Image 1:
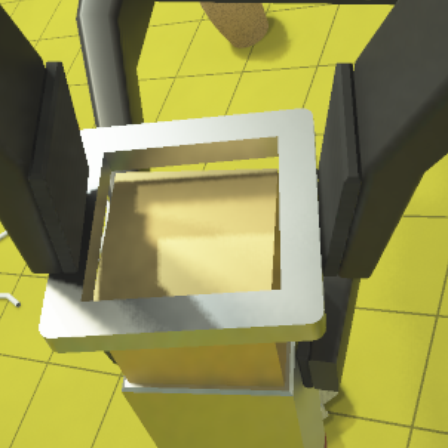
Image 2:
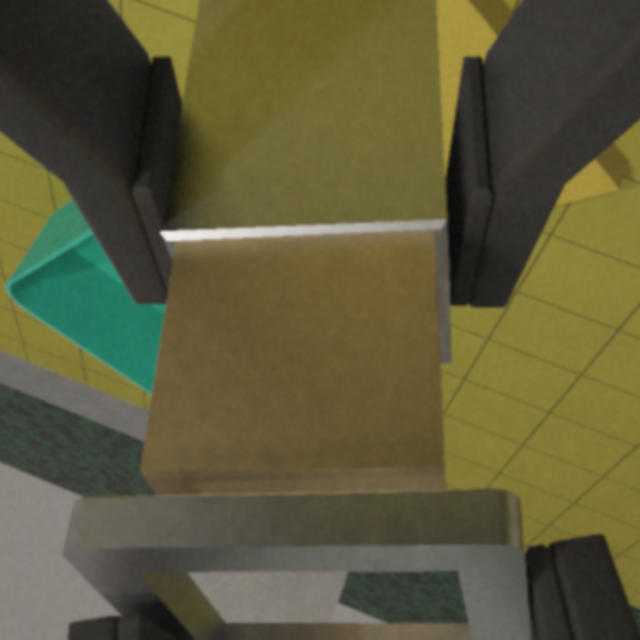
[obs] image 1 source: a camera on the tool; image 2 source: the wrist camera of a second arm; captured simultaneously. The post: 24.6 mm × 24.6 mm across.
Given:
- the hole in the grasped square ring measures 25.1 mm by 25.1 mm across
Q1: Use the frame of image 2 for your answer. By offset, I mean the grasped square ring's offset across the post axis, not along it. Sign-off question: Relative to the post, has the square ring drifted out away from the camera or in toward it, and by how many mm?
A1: Out away from the camera, 1 mm

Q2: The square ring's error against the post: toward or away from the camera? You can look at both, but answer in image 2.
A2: Away

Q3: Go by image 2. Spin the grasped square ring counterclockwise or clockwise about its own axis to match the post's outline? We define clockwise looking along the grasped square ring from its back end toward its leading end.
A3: clockwise

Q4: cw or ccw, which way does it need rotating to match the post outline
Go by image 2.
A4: cw

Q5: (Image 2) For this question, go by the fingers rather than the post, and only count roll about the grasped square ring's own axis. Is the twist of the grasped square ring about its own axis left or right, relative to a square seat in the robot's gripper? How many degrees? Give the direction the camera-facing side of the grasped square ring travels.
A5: right, 1°

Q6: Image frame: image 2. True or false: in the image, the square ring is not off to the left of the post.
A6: True

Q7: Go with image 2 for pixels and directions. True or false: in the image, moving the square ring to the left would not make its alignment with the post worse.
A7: True

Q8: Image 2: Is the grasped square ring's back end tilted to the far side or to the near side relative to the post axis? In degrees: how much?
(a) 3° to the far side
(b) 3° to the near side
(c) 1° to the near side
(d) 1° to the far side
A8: b

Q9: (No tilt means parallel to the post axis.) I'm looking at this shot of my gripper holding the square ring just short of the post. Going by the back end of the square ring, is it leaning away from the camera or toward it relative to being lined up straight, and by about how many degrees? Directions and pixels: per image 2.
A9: Toward the camera, 3°

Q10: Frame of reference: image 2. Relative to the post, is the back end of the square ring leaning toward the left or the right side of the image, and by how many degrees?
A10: Toward the left side, 2 degrees
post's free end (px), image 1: [187, 240]
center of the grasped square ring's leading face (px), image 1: [190, 233]
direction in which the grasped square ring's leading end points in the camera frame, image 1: [0.18, 0.60, 0.78]
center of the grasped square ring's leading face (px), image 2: [325, 576]
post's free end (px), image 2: [309, 522]
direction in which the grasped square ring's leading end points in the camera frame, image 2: [0.07, -0.77, 0.64]
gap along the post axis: 0.4 cm
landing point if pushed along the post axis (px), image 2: [327, 528]
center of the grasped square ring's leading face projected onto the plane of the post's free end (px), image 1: [196, 250]
